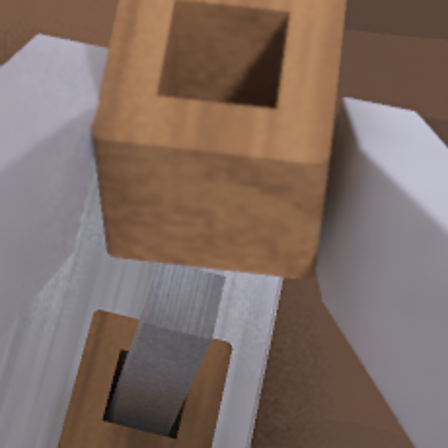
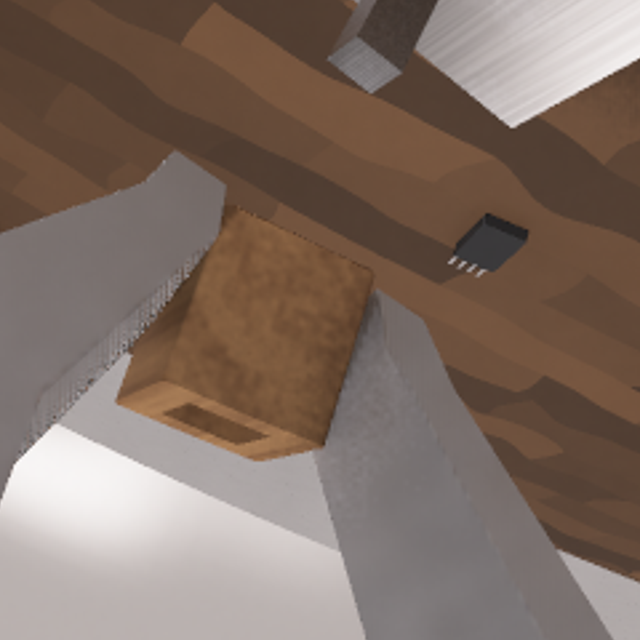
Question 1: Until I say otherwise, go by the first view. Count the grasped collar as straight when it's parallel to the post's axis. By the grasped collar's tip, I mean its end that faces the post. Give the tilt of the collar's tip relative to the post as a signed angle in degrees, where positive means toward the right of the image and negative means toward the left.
+10°

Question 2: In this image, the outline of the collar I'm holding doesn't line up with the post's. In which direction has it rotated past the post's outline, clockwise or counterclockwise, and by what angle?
Counterclockwise, 4°.

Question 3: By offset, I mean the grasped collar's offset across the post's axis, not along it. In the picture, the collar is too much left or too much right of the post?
Too much left

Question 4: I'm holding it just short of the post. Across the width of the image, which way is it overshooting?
To the left.

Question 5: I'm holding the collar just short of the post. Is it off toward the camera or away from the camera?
It's off toward the camera.

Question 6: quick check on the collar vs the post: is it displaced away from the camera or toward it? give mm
toward the camera, 1 mm

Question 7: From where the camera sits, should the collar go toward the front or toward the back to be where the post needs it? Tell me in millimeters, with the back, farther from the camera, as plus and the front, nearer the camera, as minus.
+1 mm
